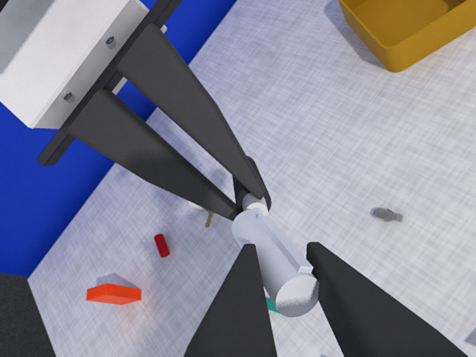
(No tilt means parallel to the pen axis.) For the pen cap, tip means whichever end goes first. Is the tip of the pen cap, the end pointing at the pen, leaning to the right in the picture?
No
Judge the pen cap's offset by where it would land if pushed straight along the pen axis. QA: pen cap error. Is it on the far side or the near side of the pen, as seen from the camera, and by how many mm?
Near side, 1 mm
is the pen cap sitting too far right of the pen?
no
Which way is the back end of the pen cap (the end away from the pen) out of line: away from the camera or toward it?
Away from the camera
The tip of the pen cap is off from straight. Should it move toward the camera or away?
away
